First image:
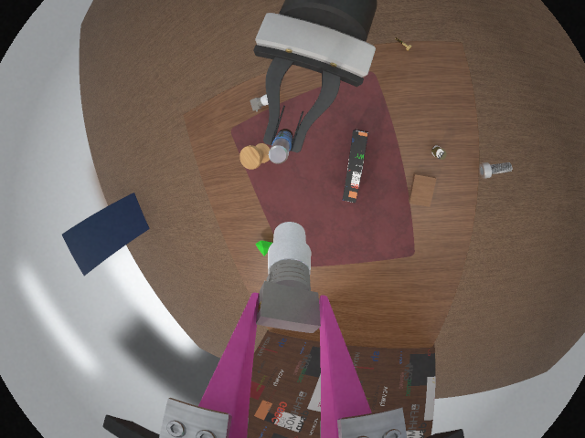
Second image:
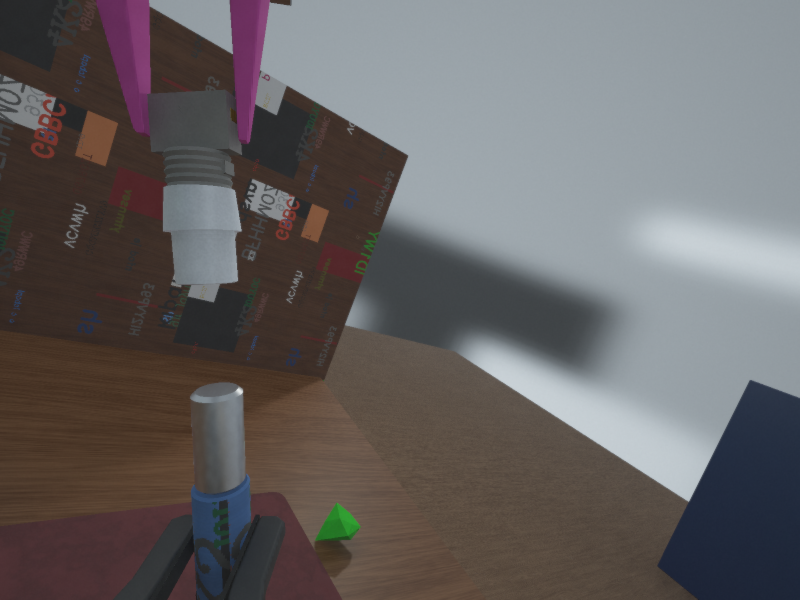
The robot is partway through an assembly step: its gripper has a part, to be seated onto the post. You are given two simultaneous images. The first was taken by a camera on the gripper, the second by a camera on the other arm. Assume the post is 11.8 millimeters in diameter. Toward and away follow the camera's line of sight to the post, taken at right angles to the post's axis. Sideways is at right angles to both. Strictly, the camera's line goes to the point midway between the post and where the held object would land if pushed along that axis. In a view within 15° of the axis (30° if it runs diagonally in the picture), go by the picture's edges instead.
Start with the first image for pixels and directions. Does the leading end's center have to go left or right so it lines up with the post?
left
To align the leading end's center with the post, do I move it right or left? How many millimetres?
14 mm left
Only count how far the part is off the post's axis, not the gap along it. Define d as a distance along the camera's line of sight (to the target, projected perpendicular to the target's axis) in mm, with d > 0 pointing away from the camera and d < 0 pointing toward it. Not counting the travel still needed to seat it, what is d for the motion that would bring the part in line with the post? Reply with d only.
-40
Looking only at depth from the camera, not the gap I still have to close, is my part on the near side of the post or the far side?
It's on the far side.
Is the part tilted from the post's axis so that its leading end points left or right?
left
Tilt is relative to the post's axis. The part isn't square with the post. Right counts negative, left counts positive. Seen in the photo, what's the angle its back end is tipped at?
-2.3°
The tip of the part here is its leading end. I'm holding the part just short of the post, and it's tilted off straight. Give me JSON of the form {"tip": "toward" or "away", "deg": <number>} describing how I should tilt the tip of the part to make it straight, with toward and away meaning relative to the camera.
{"tip": "away", "deg": 1.7}
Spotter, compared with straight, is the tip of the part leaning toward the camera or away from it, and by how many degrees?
Toward the camera, 1.7°
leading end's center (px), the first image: (289,234)
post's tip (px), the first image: (278,155)
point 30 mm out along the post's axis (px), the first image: (271,172)
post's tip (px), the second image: (217,389)
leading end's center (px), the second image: (207,282)
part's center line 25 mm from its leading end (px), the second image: (201,205)
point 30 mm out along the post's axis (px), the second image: (211,267)
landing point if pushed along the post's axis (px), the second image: (210,347)
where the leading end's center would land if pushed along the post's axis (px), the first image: (291,214)
